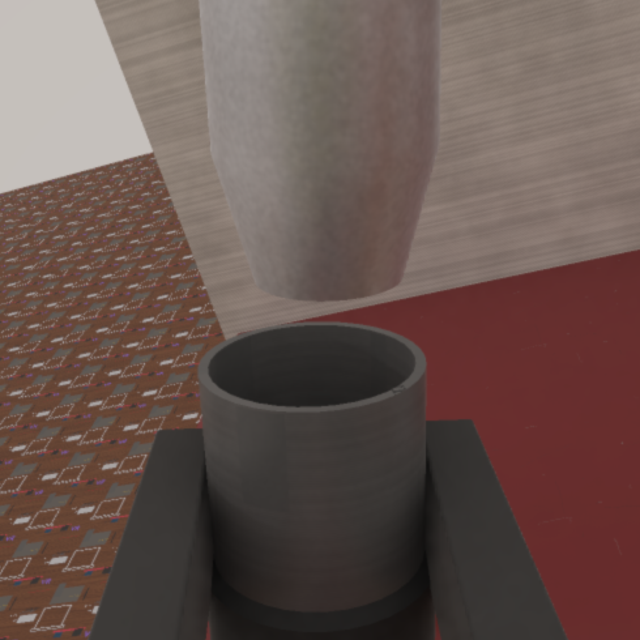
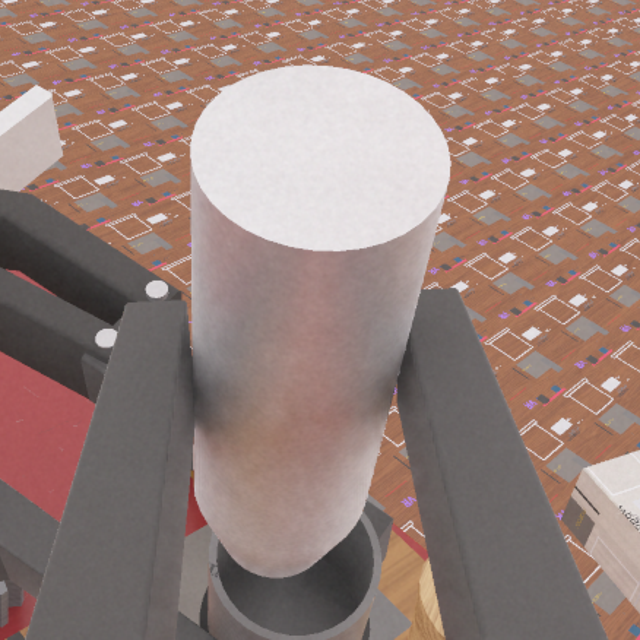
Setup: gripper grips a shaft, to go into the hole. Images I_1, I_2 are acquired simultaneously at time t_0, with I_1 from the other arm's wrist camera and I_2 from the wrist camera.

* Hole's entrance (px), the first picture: [311, 361]
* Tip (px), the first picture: [328, 276]
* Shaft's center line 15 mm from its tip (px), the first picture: [324, 142]
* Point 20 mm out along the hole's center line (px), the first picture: [304, 197]
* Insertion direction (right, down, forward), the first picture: [0.04, 0.92, 0.38]
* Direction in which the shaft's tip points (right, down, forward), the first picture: [0.04, 0.92, 0.38]
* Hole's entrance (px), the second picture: [295, 555]
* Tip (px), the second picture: [275, 523]
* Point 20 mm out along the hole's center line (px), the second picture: [304, 497]
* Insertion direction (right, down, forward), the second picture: [-0.06, 0.66, 0.75]
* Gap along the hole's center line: 11.6 mm
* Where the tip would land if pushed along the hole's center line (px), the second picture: [271, 556]
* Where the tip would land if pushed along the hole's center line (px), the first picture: [331, 371]

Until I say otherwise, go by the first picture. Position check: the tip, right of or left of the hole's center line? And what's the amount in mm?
2.4 mm right

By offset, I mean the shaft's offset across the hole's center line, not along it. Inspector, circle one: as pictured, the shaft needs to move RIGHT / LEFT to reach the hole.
Left

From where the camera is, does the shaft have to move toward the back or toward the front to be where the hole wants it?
back

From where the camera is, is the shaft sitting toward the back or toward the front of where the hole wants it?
front
